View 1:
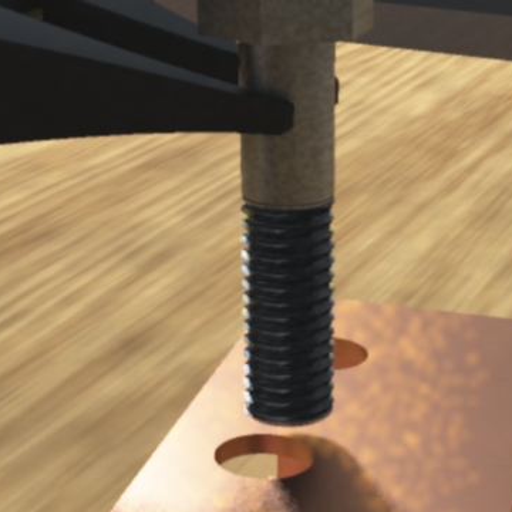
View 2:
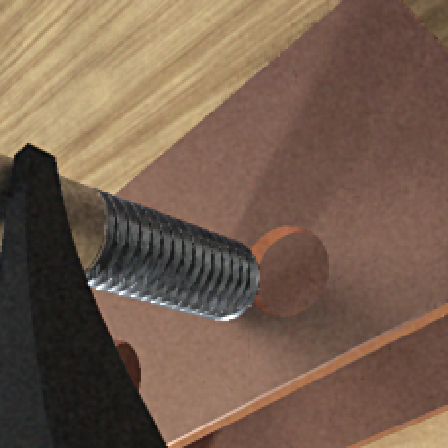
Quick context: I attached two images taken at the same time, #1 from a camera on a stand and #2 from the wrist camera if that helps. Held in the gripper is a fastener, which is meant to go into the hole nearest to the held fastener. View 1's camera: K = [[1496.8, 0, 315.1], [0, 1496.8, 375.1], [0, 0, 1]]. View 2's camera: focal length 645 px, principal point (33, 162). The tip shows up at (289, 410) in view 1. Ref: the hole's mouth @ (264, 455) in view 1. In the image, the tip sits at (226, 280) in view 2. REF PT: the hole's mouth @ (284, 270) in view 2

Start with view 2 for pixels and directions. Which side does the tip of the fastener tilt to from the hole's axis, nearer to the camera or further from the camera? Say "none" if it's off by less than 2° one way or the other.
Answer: none

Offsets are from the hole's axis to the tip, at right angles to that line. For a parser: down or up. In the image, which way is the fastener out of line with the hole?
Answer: down

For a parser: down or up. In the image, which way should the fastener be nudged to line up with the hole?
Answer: up

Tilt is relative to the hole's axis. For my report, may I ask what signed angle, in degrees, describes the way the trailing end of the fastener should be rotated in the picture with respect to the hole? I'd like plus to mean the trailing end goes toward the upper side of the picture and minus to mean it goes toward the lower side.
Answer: +2.5°

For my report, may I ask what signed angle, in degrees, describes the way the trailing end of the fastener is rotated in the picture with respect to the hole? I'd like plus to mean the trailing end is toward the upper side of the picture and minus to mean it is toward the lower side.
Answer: -2.5°

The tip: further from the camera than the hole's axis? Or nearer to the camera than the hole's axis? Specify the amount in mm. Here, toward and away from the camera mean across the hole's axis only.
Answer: Further, 9.4 mm

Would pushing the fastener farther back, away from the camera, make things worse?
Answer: Yes

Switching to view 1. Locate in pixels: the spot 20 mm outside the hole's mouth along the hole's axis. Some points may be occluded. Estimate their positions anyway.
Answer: (266, 370)

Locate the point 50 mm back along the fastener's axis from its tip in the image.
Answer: (287, 188)

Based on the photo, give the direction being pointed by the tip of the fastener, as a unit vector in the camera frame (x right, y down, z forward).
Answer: [0.00, 0.93, 0.37]

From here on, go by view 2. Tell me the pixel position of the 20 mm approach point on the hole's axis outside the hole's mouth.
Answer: (231, 246)

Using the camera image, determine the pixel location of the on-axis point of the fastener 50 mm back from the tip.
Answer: (68, 230)

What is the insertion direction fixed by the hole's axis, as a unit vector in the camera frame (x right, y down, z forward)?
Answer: [0.78, 0.34, 0.52]

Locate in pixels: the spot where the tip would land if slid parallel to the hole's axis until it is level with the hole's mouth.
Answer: (241, 286)

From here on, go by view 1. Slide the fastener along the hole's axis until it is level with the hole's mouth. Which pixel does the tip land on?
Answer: (288, 434)

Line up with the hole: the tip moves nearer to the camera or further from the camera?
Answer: Nearer

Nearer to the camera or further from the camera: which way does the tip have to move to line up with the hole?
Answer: Nearer
